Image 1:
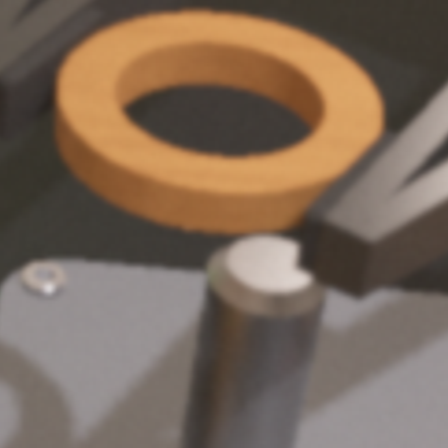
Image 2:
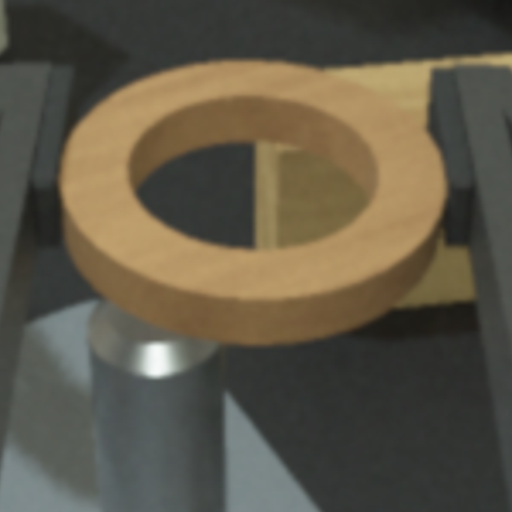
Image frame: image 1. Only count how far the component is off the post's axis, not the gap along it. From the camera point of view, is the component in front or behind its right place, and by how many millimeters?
Behind, 3.2 mm
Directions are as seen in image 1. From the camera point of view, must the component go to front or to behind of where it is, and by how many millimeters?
To front, 3.2 mm
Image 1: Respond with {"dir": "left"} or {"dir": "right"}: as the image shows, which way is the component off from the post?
{"dir": "left"}
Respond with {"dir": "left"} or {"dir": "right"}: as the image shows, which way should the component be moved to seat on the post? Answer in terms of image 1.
{"dir": "right"}
